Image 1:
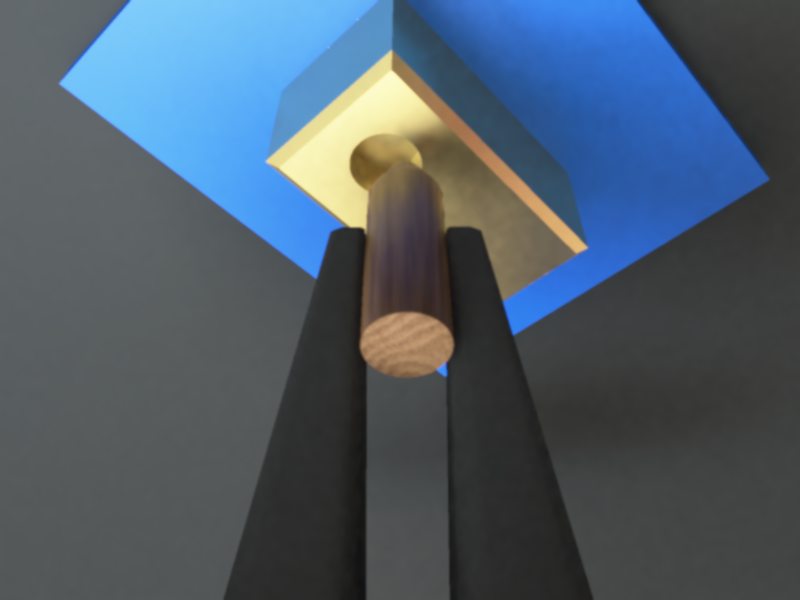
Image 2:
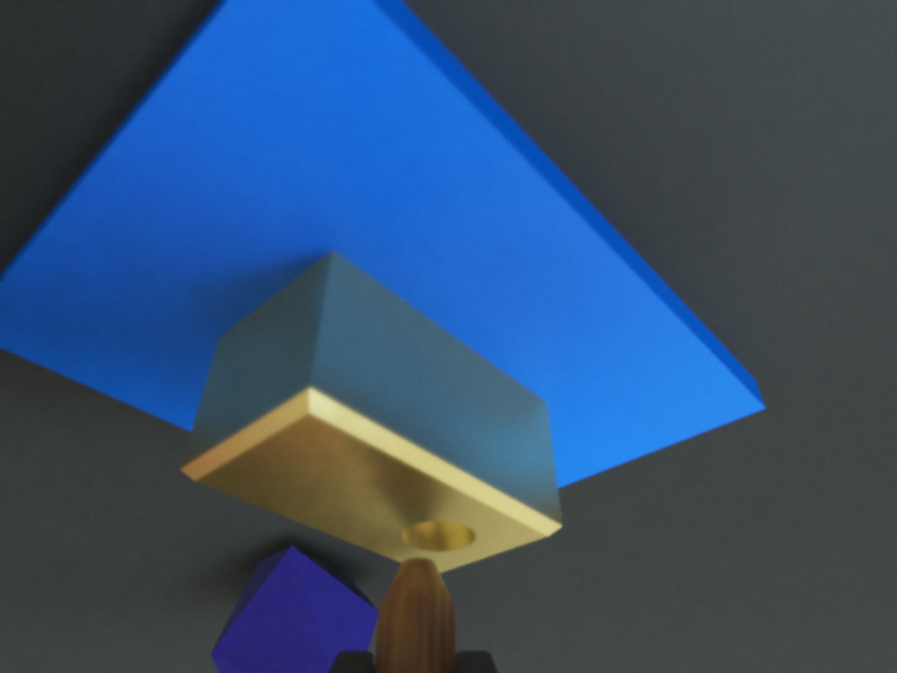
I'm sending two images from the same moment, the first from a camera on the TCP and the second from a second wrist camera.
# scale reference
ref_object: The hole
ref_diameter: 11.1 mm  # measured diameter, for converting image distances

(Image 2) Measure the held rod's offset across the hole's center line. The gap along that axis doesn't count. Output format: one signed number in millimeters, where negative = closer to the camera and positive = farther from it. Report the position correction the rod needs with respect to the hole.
-0.8
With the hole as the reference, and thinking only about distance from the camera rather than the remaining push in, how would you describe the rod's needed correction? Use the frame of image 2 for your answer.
Closer to the camera
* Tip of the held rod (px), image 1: (405, 175)
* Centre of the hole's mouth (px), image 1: (385, 165)
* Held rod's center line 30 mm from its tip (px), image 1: (406, 314)
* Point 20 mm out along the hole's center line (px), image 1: (383, 247)
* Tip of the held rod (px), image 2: (418, 564)
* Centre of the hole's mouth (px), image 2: (439, 537)
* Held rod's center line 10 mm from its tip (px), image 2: (416, 636)
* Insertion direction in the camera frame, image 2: [0.00, -0.76, 0.65]
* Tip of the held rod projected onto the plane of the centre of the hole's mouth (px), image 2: (419, 539)
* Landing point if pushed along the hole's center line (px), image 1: (405, 161)
